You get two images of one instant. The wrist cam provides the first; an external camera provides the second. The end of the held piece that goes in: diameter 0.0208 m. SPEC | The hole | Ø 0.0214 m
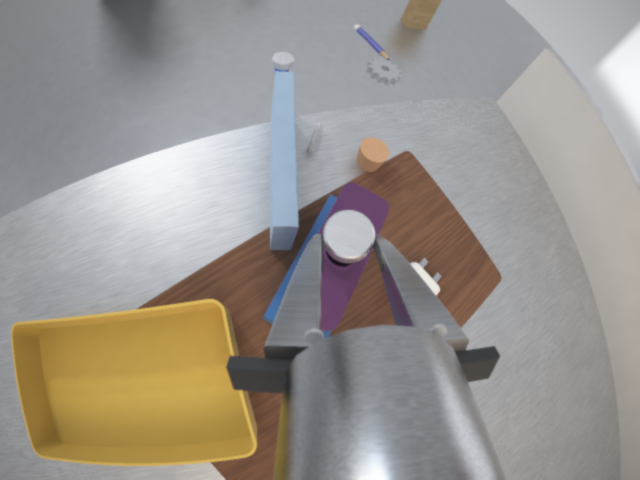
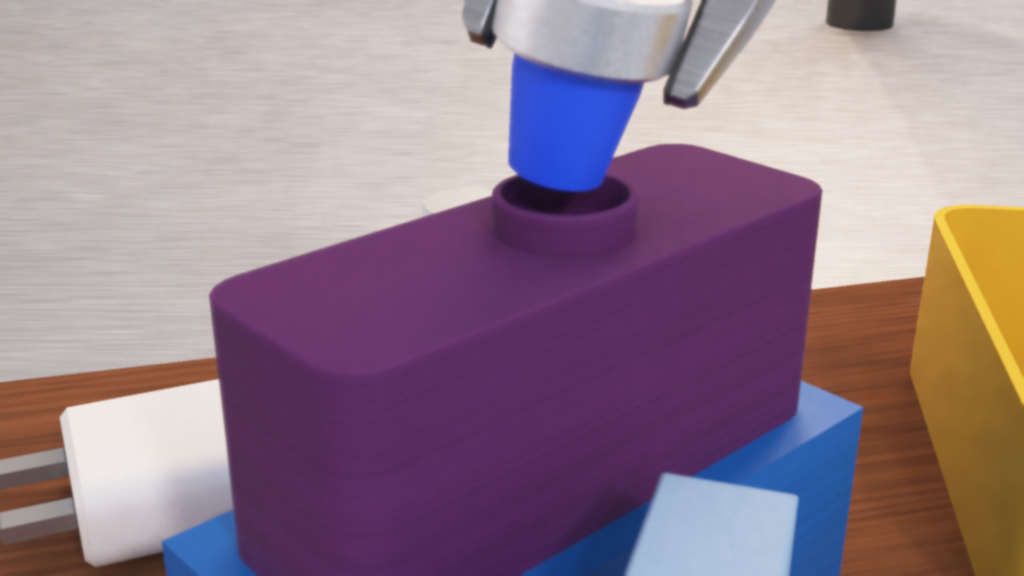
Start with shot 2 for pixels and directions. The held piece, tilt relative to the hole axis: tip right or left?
left
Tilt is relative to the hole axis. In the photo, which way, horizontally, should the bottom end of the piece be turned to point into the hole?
Right
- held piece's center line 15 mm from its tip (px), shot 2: x=575, y=82
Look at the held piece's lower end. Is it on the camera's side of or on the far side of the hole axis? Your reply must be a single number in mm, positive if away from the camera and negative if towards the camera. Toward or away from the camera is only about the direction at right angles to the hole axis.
0
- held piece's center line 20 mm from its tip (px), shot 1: x=347, y=239
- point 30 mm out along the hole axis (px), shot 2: x=568, y=7
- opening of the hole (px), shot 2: x=565, y=191
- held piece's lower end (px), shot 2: x=555, y=169
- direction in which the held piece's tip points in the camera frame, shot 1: [0.00, 0.33, 0.95]
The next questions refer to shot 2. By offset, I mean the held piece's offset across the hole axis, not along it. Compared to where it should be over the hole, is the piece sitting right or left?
left
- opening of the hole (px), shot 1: x=341, y=251
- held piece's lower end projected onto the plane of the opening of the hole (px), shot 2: x=555, y=191
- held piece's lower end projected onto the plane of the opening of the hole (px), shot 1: x=343, y=250
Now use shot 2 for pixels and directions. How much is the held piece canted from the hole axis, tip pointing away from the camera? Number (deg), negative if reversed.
3
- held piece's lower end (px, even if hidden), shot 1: x=345, y=249
